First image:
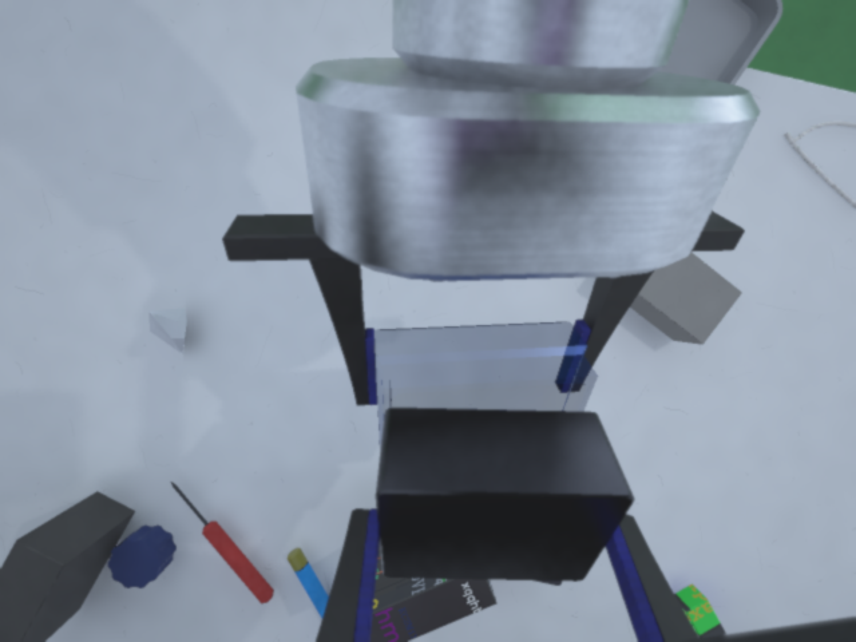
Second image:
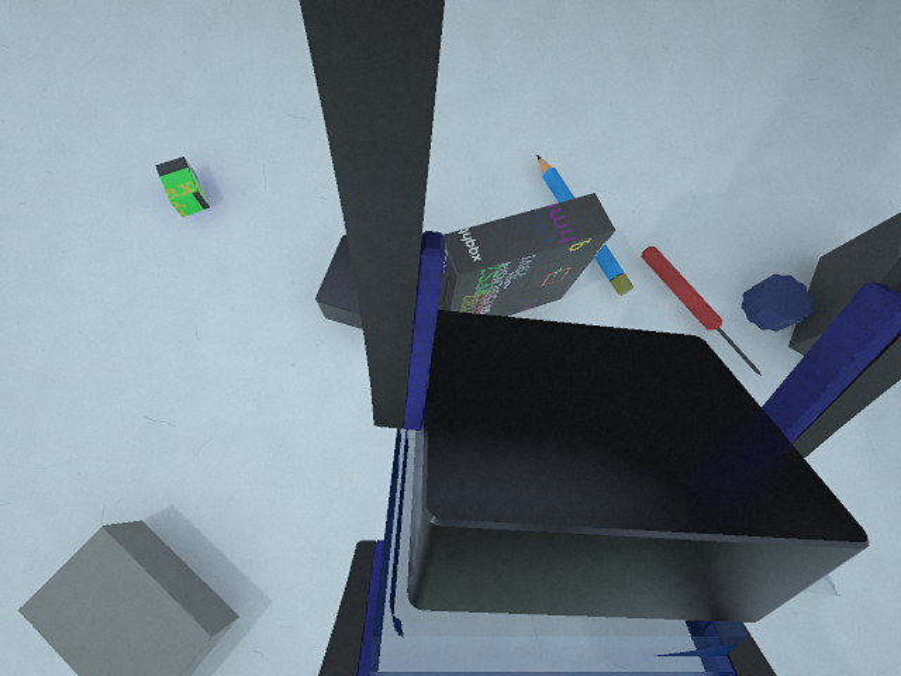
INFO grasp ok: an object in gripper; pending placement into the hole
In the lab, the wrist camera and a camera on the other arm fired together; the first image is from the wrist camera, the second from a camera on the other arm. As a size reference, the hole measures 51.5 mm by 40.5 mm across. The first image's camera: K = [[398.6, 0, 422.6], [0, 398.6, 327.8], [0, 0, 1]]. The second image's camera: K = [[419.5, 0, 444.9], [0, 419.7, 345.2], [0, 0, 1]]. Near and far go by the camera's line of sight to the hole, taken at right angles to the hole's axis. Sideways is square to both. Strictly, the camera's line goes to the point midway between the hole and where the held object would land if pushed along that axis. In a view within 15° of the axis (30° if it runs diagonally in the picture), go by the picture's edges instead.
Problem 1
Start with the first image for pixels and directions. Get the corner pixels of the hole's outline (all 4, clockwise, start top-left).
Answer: [391, 394], [588, 382], [552, 472], [392, 486]
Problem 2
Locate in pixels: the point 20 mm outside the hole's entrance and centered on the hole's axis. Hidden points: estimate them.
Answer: [502, 505]
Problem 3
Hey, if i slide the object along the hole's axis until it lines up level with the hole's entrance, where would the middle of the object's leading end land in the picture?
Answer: [475, 431]
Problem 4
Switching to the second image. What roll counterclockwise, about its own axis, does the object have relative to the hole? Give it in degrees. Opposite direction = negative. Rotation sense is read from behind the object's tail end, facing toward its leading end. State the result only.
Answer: 1
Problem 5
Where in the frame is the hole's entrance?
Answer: [535, 500]
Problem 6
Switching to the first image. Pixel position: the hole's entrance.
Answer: [482, 438]
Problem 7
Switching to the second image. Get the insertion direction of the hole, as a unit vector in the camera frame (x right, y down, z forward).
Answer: [0.00, 0.79, 0.61]
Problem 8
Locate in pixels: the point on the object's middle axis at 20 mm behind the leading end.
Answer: [600, 407]
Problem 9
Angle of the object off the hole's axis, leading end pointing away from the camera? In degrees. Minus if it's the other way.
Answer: -3
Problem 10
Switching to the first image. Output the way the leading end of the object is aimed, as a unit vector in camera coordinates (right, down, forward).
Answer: [0.01, -0.60, 0.80]
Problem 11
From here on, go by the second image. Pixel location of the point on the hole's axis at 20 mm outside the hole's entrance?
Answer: [551, 429]
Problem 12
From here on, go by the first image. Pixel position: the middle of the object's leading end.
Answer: [482, 458]
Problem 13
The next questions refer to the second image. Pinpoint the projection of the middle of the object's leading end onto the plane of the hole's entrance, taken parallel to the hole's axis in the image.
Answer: [551, 516]
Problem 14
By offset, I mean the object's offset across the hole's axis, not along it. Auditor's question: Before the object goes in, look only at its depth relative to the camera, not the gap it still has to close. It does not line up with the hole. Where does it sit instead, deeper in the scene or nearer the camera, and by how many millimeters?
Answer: Nearer the camera, 2.1 mm
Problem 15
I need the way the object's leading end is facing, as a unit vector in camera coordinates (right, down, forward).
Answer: [-0.13, 0.79, 0.60]
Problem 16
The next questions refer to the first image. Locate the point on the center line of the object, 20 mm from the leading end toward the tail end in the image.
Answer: [492, 536]
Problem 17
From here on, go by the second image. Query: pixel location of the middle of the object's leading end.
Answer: [559, 489]
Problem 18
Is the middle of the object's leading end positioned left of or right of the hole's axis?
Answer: right
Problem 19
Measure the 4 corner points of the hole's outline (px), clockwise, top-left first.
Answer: [406, 419], [633, 419], [727, 621], [387, 621]
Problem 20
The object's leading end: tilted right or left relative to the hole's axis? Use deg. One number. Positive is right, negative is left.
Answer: -7
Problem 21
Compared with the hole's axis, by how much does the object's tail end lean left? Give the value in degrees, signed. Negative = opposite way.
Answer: -7
